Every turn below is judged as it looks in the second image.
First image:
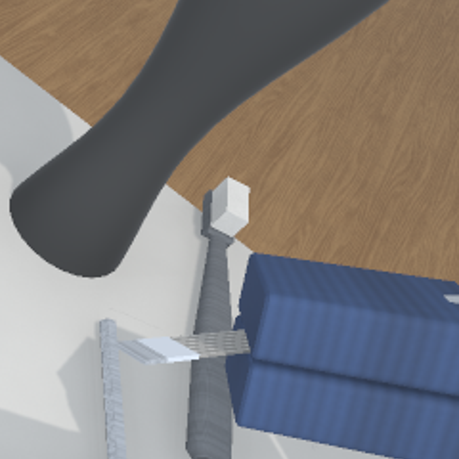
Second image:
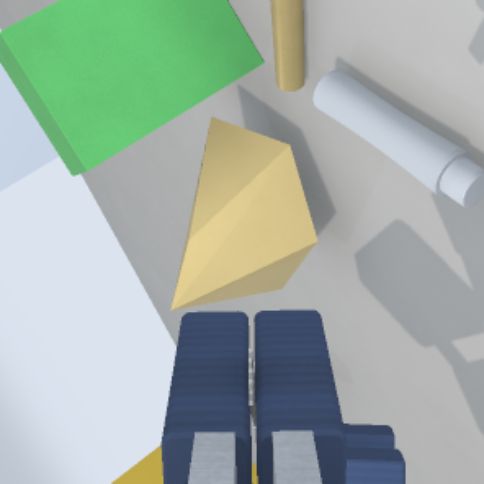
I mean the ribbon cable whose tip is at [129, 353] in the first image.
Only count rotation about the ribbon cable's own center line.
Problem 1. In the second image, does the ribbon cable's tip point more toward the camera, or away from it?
away
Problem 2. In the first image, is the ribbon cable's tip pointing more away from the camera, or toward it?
toward
